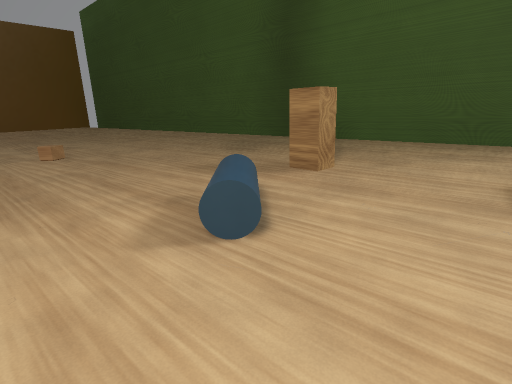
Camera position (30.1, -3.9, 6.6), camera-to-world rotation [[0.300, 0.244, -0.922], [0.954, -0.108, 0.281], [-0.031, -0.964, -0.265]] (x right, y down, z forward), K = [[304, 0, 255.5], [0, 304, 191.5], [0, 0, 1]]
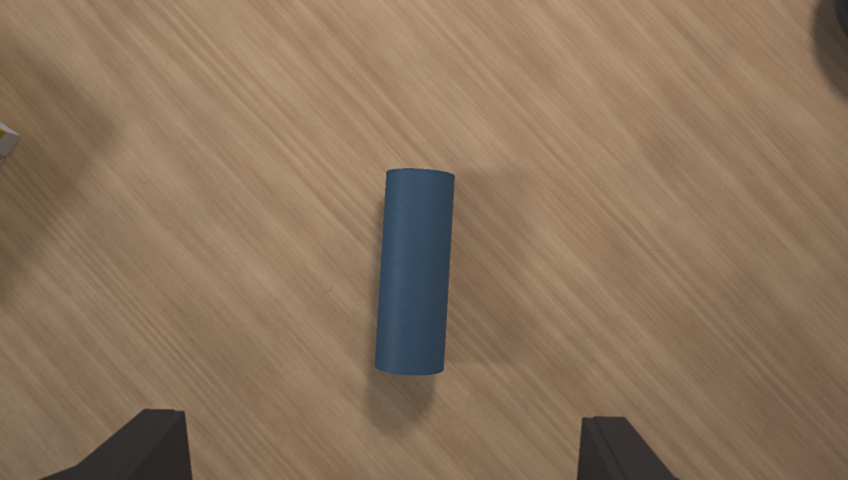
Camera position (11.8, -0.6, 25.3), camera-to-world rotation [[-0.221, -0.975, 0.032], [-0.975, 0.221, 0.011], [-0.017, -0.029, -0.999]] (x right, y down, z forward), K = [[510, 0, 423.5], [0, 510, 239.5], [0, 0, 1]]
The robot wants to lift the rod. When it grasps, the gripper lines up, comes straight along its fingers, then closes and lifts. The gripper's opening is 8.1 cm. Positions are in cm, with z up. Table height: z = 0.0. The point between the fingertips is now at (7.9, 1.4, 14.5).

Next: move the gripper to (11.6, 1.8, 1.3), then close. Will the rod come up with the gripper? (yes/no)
yes
